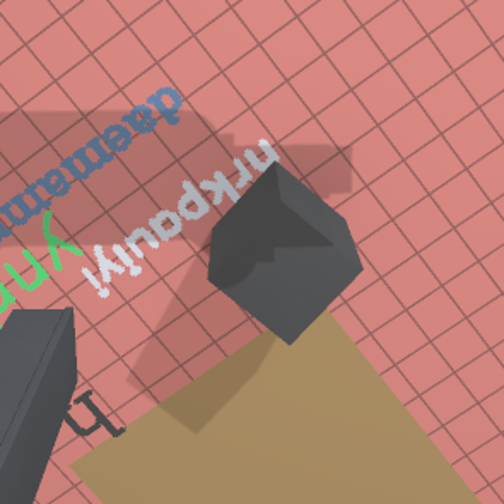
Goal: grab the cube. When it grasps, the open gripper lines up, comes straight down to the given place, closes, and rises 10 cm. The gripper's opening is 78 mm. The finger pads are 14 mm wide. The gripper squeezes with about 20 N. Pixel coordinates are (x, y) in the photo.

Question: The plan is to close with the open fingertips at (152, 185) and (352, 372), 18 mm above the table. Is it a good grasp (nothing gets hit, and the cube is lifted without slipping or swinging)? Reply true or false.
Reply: true
